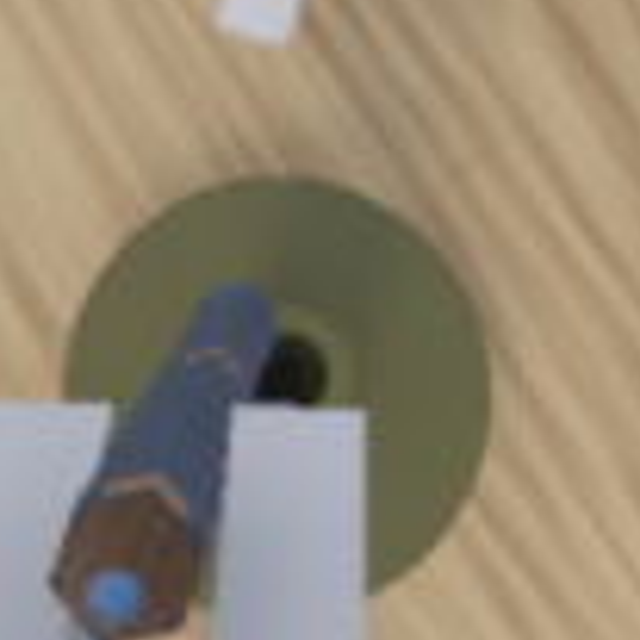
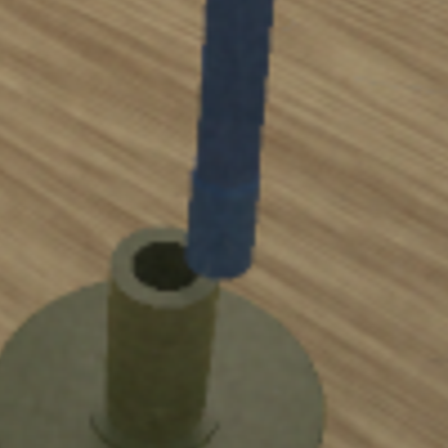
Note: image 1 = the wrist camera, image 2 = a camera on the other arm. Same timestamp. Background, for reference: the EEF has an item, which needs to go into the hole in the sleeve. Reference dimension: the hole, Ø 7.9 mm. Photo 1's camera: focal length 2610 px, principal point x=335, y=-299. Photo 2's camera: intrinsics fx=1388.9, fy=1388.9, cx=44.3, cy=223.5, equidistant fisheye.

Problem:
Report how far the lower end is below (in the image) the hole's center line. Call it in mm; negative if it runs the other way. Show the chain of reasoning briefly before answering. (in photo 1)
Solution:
Lower end at x=236, y=322, hole at x=284, y=376
Gap along the axis ≈ 3.7 mm
Pushed straight in, it lands at x=237, y=323
Its miss has a component of 52.7 px up in the image
Scale that way ≈ 11.29 px/mm
Offset = 52.7 / 11.29 = 4.7 mm
Answer: -4.7
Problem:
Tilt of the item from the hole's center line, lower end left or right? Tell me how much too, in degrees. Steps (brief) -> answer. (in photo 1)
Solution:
Lower end at x=236, y=322
50 mm back along its center line: x=208, y=386
If it were straight, that would be at x=224, y=308
The difference has a component of 15.4 px left
At about 14.02 px/mm, that's 15.4 / 14.02 = 1.1 mm
Its rear end leans asin(1.1 / 50) = 1° that way, so its lower end points right
Answer: right, 1°
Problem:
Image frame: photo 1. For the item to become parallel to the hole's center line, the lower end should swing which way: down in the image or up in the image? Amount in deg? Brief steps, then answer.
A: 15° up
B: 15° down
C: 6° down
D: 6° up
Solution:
Lower end at x=236, y=322
50 mm back along its center line: x=208, y=386
If it were straight, that would be at x=224, y=308
The difference has a component of 78.2 px down in the image
At about 14.44 px/mm, that's 78.2 / 14.44 = 5.4 mm
Its rear end leans asin(5.4 / 50) = 6° that way, so its lower end points up in the image
Answer: C
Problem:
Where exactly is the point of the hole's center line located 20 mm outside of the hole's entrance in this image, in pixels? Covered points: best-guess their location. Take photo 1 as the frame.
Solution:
x=284, y=376
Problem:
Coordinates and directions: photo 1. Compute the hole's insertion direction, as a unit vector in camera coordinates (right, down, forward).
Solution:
[-0.02, 0.25, 0.97]
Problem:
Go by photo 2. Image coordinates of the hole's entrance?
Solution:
x=166, y=265
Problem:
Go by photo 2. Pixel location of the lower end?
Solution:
x=218, y=264
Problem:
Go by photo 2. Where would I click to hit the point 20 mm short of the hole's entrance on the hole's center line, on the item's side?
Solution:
x=176, y=130
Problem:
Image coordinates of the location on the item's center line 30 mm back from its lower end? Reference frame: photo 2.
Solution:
x=237, y=25
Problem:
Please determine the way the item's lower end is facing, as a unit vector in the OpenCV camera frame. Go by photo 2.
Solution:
[0.01, 0.79, 0.62]
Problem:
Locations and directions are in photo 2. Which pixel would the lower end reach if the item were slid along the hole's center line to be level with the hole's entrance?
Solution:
x=215, y=288
